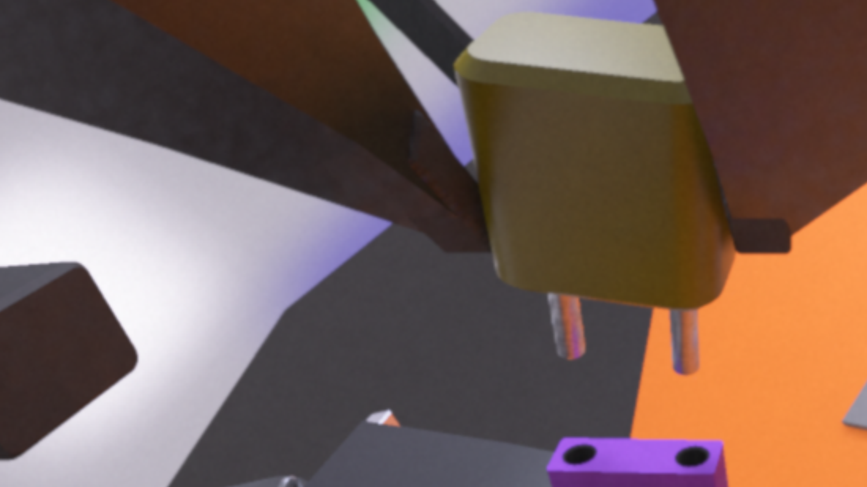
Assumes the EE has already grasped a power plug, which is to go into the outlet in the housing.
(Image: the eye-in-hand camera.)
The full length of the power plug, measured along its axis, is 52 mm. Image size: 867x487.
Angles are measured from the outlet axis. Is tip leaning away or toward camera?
away

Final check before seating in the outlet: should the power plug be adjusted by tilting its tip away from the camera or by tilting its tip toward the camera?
It should be adjusted by tilting its tip 10° toward the camera.

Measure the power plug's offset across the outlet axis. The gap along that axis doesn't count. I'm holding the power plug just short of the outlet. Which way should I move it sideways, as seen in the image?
Left.

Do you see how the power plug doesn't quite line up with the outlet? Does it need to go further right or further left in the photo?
It needs to go further left.

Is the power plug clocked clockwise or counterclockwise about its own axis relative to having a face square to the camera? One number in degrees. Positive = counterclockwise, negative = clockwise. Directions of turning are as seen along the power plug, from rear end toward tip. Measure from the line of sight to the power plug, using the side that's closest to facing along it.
-20

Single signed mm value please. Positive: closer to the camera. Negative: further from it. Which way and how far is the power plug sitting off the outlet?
-6.2

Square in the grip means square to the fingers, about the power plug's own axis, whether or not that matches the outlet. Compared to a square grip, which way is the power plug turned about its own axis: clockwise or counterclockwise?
Clockwise

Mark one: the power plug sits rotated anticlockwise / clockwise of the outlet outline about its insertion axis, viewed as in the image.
clockwise

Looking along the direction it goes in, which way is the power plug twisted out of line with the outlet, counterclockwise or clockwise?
It's twisted 3° clockwise out of line.
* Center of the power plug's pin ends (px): [628, 360]
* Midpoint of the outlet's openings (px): [635, 455]
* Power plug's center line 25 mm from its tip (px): [615, 229]
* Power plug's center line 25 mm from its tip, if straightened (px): [601, 215]
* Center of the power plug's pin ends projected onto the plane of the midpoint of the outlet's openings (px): [642, 431]
